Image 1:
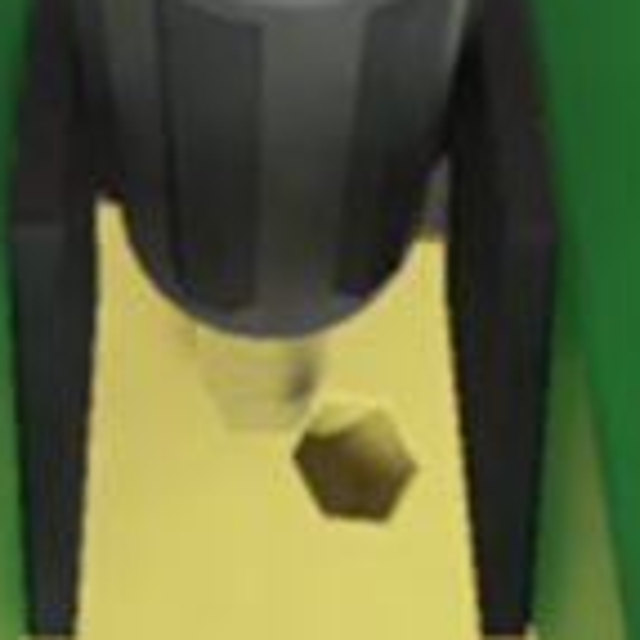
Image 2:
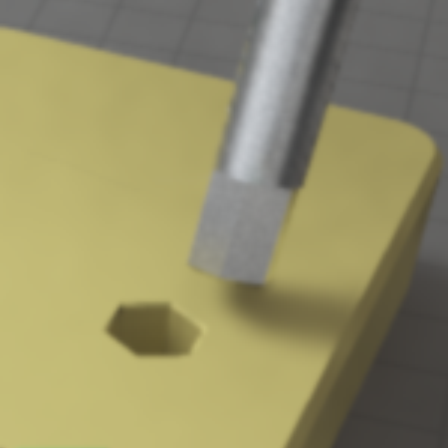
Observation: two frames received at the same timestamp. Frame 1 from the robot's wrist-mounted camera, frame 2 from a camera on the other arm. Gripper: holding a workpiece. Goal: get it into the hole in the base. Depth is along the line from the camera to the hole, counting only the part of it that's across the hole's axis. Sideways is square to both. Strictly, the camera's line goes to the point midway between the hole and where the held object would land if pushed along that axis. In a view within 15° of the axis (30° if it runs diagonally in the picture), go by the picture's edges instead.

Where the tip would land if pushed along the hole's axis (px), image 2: (223, 298)
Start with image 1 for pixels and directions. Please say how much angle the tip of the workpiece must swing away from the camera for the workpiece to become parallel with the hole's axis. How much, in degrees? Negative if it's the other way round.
-18
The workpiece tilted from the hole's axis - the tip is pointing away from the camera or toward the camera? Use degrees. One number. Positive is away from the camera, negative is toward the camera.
18
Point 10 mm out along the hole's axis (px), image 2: (170, 242)
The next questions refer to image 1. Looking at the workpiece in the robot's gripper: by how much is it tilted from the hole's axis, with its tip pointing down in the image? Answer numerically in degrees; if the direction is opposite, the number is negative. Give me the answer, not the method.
11
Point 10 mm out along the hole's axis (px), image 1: (413, 428)
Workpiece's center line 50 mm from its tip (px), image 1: (273, 140)
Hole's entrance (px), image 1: (355, 458)
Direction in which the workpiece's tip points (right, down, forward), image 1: [0.00, 0.32, 0.95]
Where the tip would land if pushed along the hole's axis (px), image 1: (249, 388)
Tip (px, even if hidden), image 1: (263, 379)
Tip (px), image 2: (228, 275)
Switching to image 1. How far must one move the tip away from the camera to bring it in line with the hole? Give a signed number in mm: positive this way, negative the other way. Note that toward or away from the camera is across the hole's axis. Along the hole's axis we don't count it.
4.6
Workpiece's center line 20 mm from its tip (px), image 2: (287, 71)
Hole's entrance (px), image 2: (155, 328)
